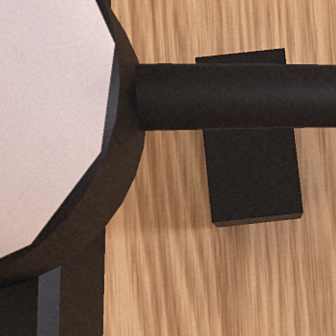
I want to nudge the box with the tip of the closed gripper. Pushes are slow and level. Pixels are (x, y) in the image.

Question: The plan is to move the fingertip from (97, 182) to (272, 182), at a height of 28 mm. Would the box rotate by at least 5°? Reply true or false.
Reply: true
